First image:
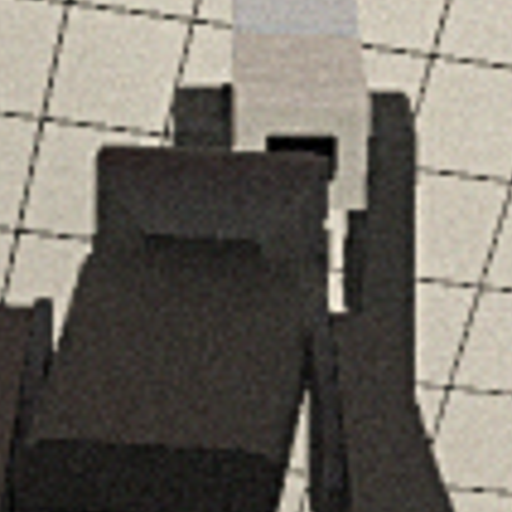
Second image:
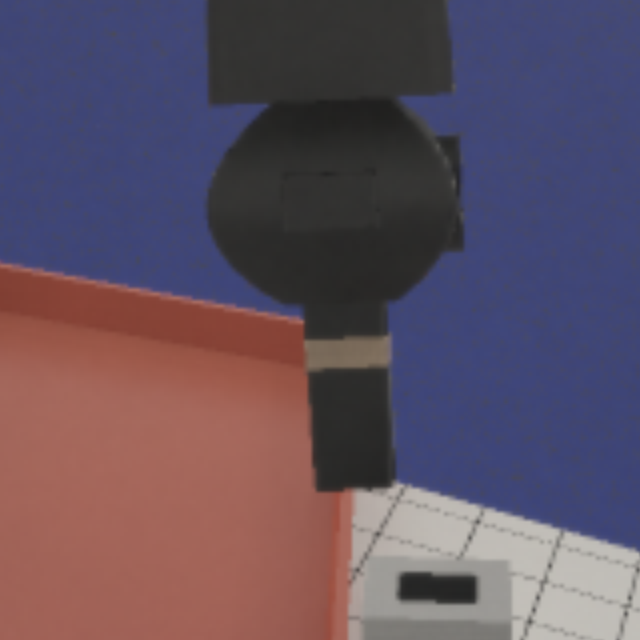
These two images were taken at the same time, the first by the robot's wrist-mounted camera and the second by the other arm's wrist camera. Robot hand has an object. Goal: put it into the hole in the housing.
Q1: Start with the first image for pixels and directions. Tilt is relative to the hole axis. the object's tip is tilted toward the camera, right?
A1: no
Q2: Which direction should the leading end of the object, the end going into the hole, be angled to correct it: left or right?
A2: left
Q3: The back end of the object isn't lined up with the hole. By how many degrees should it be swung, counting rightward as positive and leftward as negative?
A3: +3°
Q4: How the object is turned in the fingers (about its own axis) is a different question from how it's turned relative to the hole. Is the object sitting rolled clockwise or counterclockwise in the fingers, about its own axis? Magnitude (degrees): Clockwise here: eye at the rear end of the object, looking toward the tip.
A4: clockwise, 1 deg
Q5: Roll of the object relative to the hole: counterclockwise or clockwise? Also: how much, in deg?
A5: 0 deg
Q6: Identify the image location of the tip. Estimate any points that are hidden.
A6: (227, 193)
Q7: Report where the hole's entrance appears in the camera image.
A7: (301, 158)
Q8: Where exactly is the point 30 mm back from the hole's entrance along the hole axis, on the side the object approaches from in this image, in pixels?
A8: (313, 337)
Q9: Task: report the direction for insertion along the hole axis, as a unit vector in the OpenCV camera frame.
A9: [0.00, -0.44, 0.90]
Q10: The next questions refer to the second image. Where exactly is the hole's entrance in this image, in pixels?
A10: (438, 587)
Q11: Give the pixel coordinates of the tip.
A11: (356, 484)
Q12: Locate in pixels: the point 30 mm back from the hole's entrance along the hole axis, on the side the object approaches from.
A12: (448, 220)
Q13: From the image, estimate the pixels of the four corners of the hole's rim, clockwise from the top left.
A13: (398, 572), (478, 574), (478, 604), (396, 601)
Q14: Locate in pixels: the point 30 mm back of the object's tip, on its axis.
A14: (331, 83)
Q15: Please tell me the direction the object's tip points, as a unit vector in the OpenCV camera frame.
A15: [0.05, 0.96, 0.26]
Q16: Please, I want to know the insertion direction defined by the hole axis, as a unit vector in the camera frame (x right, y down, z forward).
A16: [-0.03, 0.88, 0.48]
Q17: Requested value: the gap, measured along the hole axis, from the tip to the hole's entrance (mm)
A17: 8 mm
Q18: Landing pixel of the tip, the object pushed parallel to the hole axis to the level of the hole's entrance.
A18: (355, 580)
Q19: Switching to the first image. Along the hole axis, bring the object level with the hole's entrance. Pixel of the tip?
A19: (227, 147)
